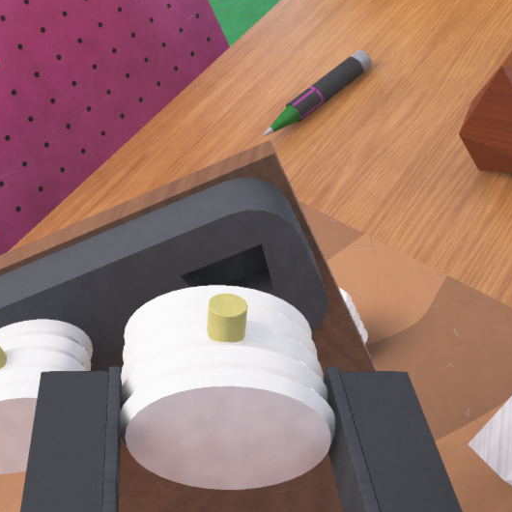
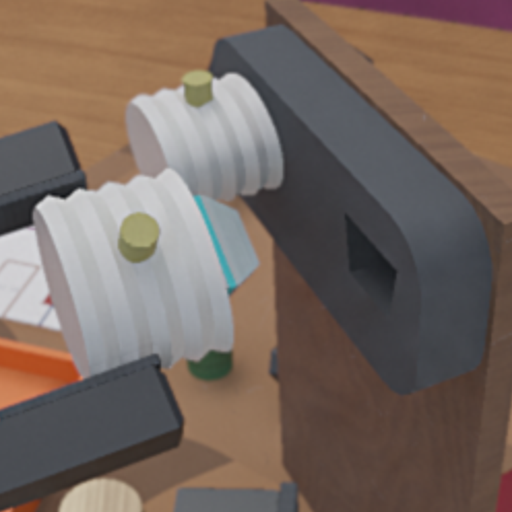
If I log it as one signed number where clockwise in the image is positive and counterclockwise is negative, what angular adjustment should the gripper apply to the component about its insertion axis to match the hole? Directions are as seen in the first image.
-27°
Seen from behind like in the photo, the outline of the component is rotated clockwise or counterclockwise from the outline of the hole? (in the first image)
clockwise
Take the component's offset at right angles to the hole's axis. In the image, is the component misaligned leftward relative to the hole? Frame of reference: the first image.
Yes
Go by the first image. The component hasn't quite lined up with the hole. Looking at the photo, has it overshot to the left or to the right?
It has overshot to the left.
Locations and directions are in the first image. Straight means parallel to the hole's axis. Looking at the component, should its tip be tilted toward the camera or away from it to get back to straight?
toward
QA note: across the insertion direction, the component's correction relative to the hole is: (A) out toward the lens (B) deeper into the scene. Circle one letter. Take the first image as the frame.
B
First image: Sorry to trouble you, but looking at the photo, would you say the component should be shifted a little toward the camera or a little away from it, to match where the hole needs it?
away
